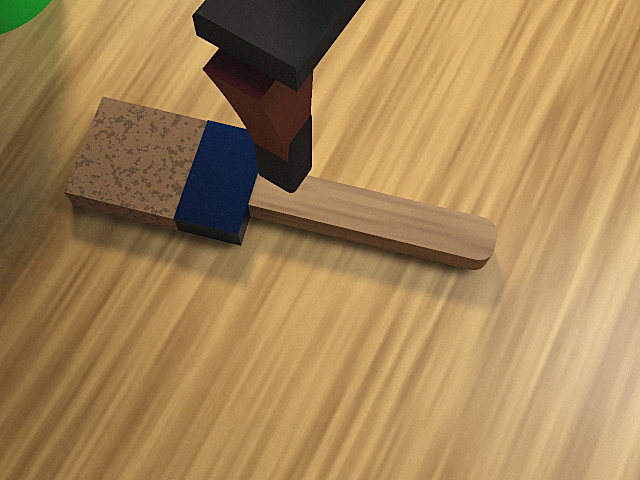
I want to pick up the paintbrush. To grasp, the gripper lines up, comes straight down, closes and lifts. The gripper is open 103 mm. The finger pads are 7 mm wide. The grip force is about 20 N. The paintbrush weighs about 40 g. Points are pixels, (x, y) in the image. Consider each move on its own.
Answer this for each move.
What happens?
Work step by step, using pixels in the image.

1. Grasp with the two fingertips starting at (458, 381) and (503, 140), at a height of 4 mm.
Way in: clear.
The fingers overlap it by 8 mm from their tips.
Width at the pads: 17 mm
Once gripped, the pads press on it about 5° from head-on.
Weight: about 40 g
Center of mass: (248, 188), 96 mm horizontally from the middle of where it's gripped
The pads can hold that.
Answer: It's held firmly, and lifts cleanly.

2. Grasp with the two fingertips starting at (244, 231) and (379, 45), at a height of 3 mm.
Way in: a finger hits the paintbrush at (231, 219).
Answer: A finger hits the paintbrush on the way in.

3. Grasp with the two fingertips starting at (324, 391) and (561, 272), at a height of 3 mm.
Way in: clear.
Between the pads: nothing. They close 13 mm to the side of it.
Answer: The fingers miss it, and close on air.

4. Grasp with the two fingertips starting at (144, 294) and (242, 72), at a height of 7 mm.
Way in: clear.
The fingers overlap it by 6 mm from their tips.
Width at the pads: 44 mm
Once gripped, the pads press on it about 5° from head-on.
Weight: about 40 g
Center of mass: (248, 188), 22 mm horizontally from the middle of where it's gripped
The pads can hold that.
Answer: It's held firmly, and lifts cleanly.

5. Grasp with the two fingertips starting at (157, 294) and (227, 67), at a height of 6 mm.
Way in: clear.
The fingers overlap it by 7 mm from their tips.
Width at the pads: 43 mm
Once gripped, the pads press on it head-on.
Weight: about 40 g
Center of mass: (248, 188), 23 mm horizontally from the middle of where it's gripped
The pads can hold that.
Answer: It's held firmly, and lifts cleanly.

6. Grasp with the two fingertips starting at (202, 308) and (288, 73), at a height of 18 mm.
Way in: clear.
Between the pads: nothing. They close 5 mm short of it.
Answer: The fingers miss it, and close on air.
